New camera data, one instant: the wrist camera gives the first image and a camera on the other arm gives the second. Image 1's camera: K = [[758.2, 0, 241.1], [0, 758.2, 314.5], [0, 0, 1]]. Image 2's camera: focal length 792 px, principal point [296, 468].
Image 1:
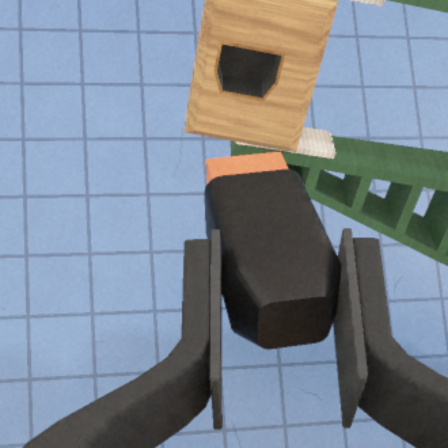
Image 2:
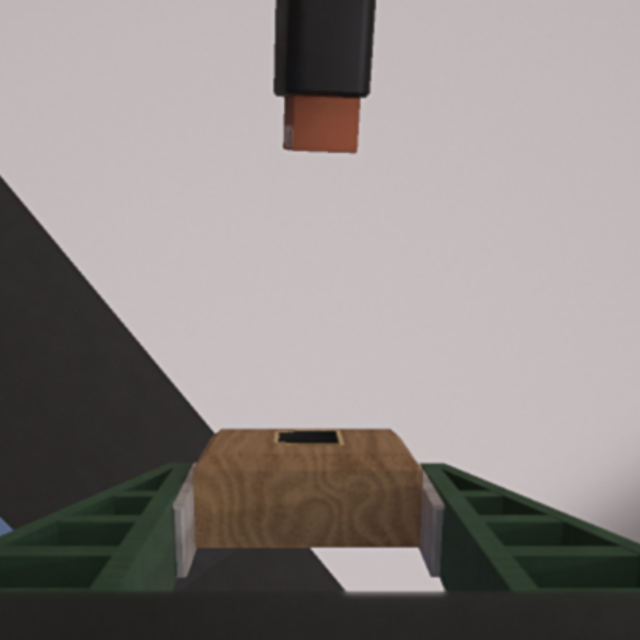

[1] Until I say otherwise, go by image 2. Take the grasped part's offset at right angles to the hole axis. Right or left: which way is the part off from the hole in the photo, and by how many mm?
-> Right, 1 mm
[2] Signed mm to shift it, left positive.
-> 1 mm
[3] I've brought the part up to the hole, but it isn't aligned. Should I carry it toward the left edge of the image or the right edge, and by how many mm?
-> The left edge, 1 mm
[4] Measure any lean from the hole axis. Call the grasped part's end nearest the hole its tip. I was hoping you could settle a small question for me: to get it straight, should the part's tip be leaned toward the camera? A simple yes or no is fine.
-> Yes
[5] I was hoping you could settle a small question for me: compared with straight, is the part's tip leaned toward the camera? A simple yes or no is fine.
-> No
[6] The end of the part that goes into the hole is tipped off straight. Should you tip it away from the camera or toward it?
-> toward
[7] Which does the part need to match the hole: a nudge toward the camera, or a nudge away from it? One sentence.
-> It needs a nudge toward the camera.
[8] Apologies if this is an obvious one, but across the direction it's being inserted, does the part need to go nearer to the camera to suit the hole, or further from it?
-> nearer
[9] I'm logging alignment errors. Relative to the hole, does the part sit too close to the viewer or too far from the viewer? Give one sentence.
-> It sits too far from the viewer.
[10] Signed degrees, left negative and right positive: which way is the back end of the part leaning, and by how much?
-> +2.3°
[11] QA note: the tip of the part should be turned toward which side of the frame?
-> Right
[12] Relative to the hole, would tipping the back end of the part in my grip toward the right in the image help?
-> No
